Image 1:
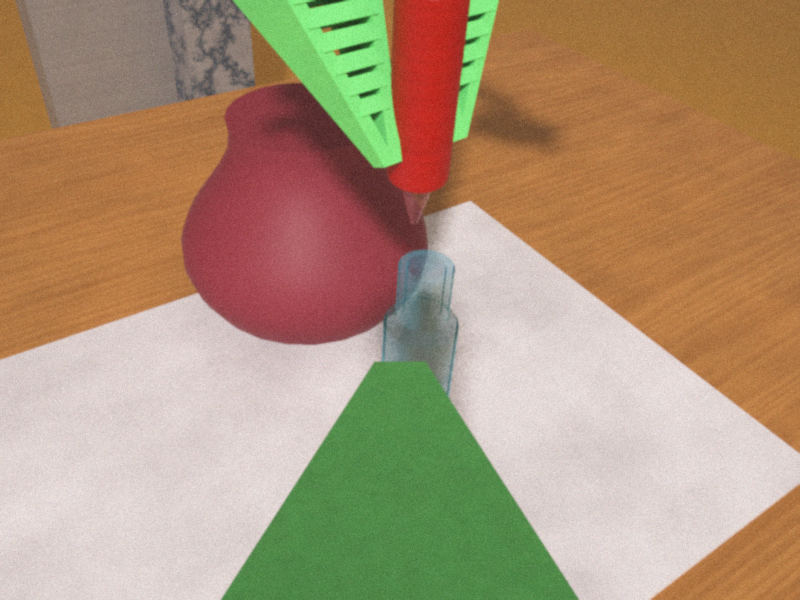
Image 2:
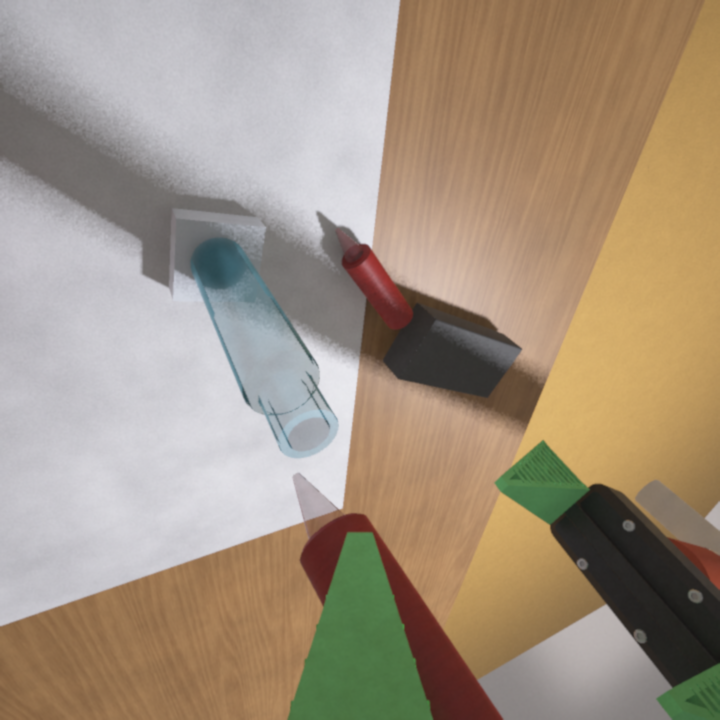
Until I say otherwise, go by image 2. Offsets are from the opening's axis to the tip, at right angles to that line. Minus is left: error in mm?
-6.5 mm
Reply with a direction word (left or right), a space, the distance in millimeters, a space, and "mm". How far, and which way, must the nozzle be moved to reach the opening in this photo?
right 6.5 mm
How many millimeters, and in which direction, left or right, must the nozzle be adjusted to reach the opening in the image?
6.5 mm, right
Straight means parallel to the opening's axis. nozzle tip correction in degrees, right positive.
5
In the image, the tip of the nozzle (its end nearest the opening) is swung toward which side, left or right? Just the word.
left
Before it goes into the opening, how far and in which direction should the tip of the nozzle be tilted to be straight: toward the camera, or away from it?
8° away from the camera
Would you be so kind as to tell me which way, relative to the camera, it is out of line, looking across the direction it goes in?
Toward the camera
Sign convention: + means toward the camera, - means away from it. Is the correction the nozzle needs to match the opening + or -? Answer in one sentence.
The correction is -.
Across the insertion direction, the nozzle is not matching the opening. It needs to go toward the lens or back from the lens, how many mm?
Back from the lens, 2.0 mm.
